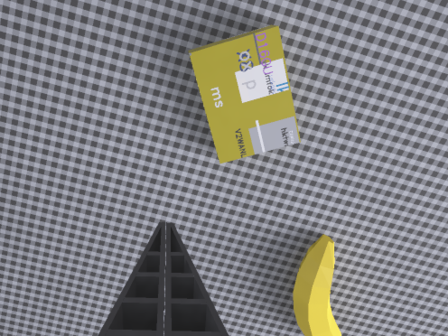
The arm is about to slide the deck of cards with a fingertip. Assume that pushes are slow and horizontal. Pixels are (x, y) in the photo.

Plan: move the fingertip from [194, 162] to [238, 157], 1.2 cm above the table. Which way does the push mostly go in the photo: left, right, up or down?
right

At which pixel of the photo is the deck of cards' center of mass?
[244, 96]

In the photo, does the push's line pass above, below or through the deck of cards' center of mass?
Below it

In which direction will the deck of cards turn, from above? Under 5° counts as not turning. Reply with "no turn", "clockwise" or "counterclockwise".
counterclockwise
